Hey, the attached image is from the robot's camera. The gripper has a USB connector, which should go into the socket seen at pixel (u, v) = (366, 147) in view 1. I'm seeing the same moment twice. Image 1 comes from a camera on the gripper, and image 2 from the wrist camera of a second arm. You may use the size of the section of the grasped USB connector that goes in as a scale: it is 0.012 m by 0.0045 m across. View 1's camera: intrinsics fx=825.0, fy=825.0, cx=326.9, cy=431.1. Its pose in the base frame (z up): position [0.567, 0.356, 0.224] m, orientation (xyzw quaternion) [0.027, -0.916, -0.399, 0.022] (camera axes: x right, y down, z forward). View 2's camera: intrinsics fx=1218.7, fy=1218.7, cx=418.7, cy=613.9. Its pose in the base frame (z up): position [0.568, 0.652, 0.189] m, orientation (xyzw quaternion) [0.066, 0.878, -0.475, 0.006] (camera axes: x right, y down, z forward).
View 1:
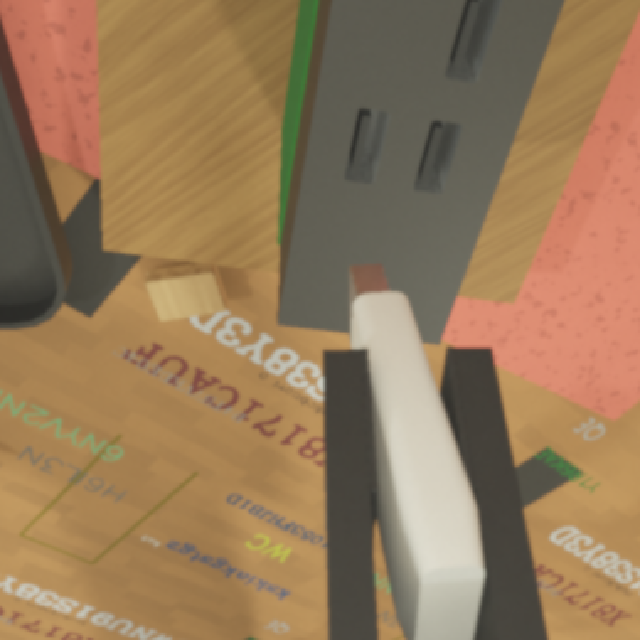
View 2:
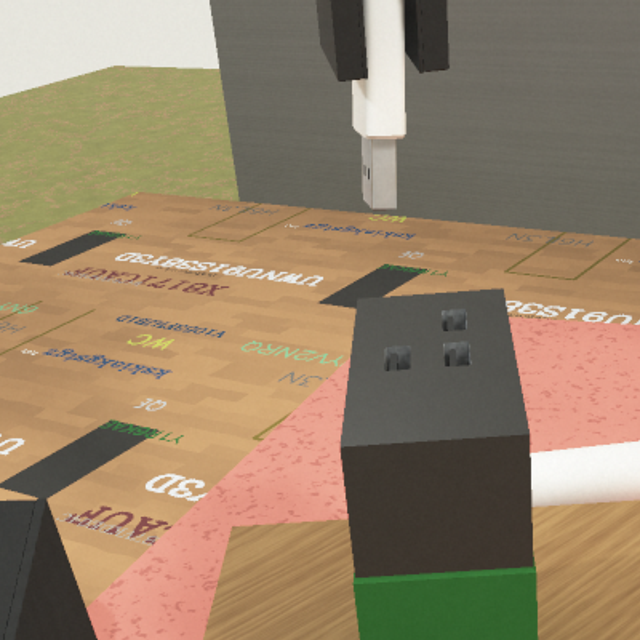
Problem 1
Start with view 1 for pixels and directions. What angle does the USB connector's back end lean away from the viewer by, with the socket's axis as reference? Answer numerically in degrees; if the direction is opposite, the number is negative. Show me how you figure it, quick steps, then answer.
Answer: If it were straight, the USB connector would be seen about 38° from end-on
It's seen about 34° from end-on
Its back end leans 38 - 34 = 4° toward the viewer, so its tip points away from the viewer
So: -4

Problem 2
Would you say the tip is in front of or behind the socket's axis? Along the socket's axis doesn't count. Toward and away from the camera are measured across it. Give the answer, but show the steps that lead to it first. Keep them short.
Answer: View 1: tip at (365, 301), socket at (366, 147)
View 2: tip at (379, 204), socket at (397, 358)
Let g be the gap along the axis, d the offset away from view 1's camera, and s the offset to the right in view 1
s ≈ -2.4 mm
In view 1 it looks 20.4 mm out along the axis: 0.47 g + 0.88 d + 0.02 s = 20.4
In view 2 it looks 27.1 mm out along the axis: 0.93 g - 0.35 d + 0.09 s = 27.1
Solving: g = 31.7 mm, d = 6.3 mm
So: behind

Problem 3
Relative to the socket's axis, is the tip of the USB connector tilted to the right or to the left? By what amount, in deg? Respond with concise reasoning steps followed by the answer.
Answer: Tip at (365, 301)
50 mm back along its center line: (438, 583)
If it were straight, that would be at (390, 612)
The difference has a component of 50.0 px to the right
At about 10.21 px/mm, that's 50.0 / 10.21 = 4.9 mm
Its back end leans asin(4.9 / 50) = 6° that way, so its tip points to the left
So: left, 6°

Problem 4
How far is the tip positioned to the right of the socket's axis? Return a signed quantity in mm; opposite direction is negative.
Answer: -2.4

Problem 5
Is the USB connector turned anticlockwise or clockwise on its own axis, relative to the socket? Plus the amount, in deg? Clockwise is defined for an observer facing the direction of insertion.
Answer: anticlockwise, 10°

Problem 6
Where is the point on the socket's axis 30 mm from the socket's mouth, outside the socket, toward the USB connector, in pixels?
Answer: (378, 256)

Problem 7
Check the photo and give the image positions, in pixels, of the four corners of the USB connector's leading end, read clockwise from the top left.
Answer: (349, 264), (382, 262), (379, 334), (349, 337)

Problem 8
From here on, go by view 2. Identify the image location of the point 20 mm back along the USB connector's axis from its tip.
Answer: (377, 83)

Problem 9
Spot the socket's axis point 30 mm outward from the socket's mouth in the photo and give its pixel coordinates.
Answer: (384, 204)

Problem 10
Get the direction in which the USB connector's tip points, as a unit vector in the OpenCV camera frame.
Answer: [0.00, 0.89, 0.46]

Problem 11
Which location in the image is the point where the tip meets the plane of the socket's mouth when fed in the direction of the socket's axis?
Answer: (394, 370)

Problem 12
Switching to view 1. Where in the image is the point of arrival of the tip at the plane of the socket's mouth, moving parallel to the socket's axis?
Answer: (355, 183)
